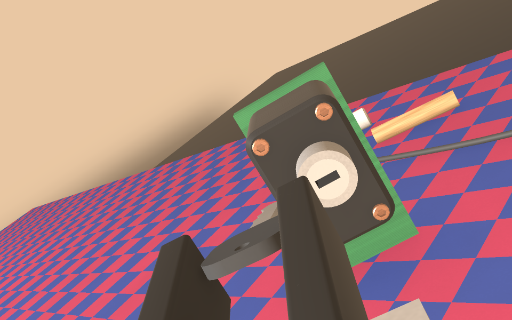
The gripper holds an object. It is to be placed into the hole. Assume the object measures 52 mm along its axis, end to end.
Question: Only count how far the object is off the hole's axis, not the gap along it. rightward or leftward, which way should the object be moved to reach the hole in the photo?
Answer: rightward

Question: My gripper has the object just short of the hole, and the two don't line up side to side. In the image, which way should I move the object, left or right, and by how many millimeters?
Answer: Right, 18 mm

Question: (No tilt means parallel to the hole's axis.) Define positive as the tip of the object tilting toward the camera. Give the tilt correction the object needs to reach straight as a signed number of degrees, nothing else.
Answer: 10

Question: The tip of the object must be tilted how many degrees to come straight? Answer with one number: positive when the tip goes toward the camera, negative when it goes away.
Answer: +10°

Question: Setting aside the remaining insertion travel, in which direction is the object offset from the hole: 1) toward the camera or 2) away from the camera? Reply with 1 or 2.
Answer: 2

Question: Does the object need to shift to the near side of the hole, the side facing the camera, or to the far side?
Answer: near

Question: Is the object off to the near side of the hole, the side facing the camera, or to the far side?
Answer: far

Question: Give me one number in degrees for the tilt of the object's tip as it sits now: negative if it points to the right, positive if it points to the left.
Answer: -7°
